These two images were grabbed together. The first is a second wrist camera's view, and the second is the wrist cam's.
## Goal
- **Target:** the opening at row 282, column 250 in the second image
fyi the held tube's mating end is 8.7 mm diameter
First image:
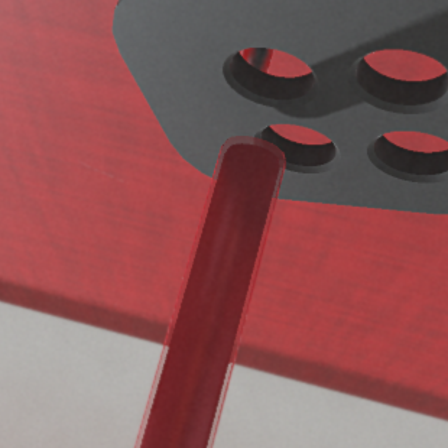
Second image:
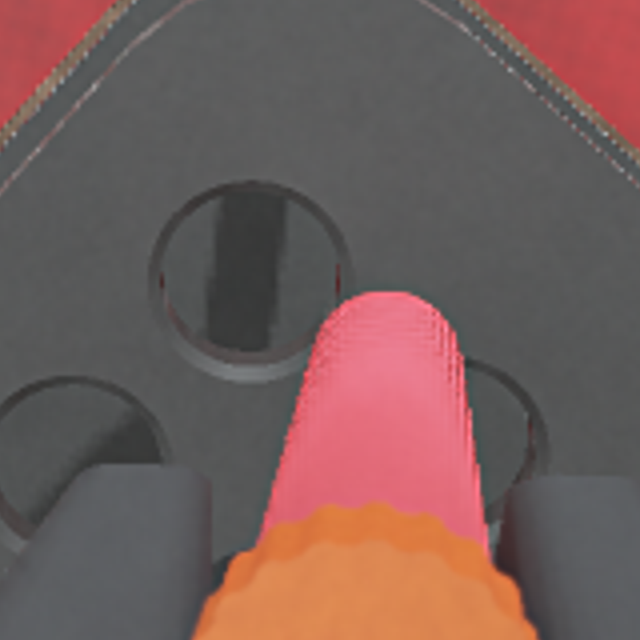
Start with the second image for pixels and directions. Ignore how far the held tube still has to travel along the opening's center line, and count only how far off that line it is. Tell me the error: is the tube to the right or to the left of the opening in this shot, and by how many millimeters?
To the right, 7.8 millimeters
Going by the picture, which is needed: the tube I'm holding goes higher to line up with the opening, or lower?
higher
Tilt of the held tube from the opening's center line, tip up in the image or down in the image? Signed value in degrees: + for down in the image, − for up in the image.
6
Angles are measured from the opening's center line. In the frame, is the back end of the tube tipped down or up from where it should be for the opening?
up
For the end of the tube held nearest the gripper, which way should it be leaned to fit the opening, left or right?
right
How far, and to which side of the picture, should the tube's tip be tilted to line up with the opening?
4° to the left
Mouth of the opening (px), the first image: [296, 149]
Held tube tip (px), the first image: [255, 149]
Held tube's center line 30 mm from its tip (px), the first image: [193, 373]
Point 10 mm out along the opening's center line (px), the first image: [280, 211]
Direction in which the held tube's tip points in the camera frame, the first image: [0.29, -0.89, 0.35]
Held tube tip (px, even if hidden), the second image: [386, 364]
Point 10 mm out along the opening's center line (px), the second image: [251, 320]
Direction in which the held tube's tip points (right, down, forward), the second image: [0.08, -0.08, 0.99]
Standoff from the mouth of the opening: 5.7 mm
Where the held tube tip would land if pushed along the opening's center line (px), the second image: [380, 340]
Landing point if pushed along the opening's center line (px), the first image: [265, 114]
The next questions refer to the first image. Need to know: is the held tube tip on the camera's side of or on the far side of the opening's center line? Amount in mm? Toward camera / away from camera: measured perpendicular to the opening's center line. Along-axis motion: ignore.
Camera's side, 6.8 mm
